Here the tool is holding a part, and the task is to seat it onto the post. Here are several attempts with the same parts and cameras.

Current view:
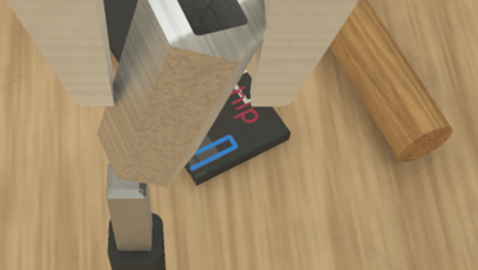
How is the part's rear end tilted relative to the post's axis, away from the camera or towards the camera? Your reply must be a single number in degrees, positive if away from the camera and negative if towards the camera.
-4
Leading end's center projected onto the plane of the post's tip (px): (149,175)

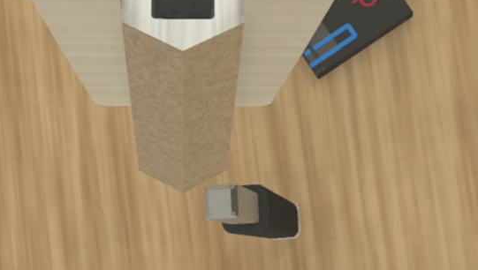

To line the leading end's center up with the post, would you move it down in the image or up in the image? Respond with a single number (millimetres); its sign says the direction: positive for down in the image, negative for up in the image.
8.6

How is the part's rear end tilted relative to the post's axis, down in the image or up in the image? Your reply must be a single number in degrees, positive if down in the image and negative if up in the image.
-21
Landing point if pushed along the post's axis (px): (221,169)

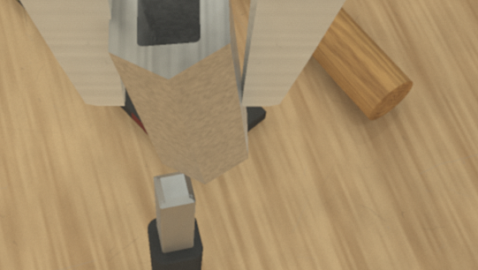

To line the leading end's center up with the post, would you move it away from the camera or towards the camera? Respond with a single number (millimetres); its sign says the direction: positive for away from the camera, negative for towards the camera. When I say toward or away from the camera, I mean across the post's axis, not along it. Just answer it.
1.7

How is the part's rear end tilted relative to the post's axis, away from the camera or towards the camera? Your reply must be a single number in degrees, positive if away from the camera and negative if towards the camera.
-6
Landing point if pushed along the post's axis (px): (200,193)

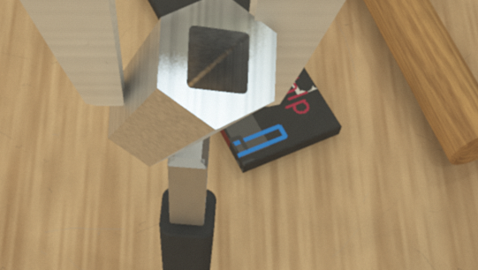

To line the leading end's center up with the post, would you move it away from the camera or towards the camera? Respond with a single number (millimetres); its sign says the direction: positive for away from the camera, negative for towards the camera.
-0.8

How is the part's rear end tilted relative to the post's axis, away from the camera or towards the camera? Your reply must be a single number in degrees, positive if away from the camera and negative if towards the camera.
-22
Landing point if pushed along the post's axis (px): (153,144)

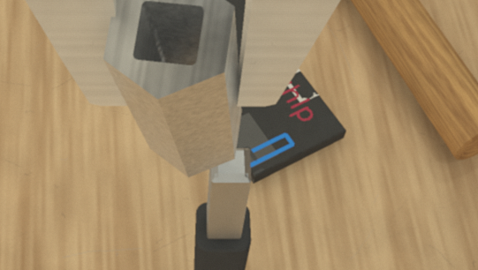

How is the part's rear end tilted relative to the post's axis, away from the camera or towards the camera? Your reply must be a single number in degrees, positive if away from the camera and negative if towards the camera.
-15
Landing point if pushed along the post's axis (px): (194,160)

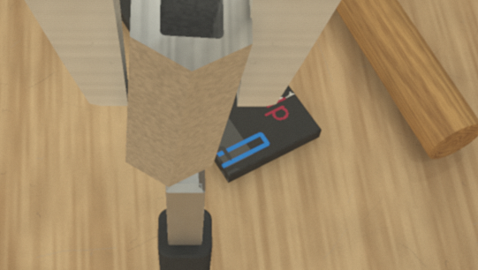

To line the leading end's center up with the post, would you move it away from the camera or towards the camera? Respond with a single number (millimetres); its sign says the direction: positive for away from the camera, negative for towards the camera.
0.3

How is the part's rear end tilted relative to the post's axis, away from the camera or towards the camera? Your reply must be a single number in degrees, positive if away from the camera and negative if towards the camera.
-6
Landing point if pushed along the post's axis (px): (170,173)

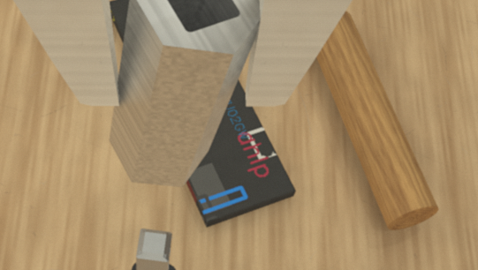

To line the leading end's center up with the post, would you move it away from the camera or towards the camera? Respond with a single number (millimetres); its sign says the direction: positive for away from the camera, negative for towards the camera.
-0.1

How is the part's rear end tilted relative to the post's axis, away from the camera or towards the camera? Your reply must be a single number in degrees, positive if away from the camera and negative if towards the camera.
-1
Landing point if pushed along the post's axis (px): (154,242)

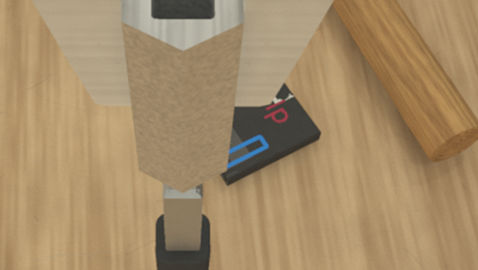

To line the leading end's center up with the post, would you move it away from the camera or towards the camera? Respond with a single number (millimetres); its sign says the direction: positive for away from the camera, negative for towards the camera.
0.0

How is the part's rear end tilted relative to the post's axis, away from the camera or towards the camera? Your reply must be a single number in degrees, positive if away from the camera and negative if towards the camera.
0
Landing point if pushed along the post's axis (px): (182,177)
